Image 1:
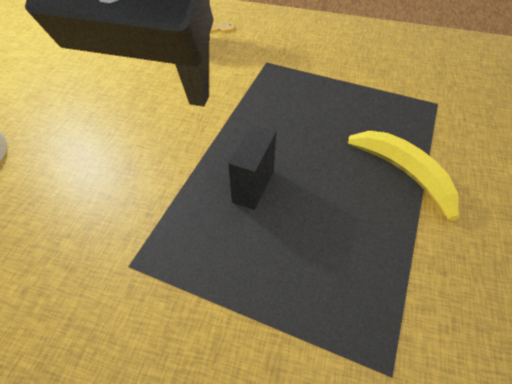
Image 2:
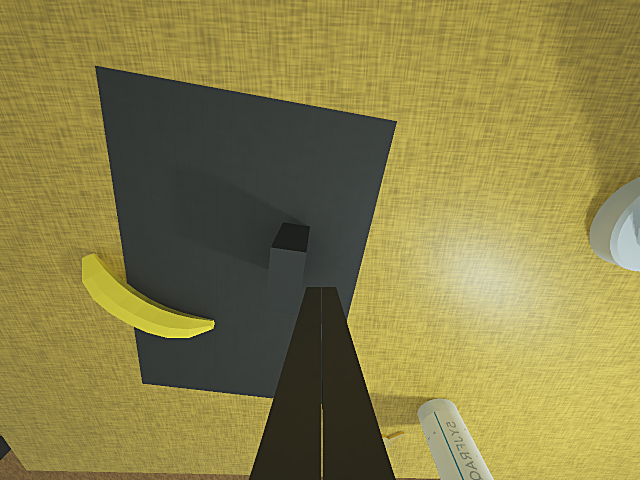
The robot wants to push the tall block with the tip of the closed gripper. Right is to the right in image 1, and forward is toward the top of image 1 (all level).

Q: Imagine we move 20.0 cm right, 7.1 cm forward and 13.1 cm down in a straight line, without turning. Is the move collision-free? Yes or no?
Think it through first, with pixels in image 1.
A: Path of the gripper's tip: [199, 102] to [401, 155]
Height above the table: 14.1 cm to 1.1 cm
After 22.8 cm, a finger hits the banana at [396, 148].
Answer: No
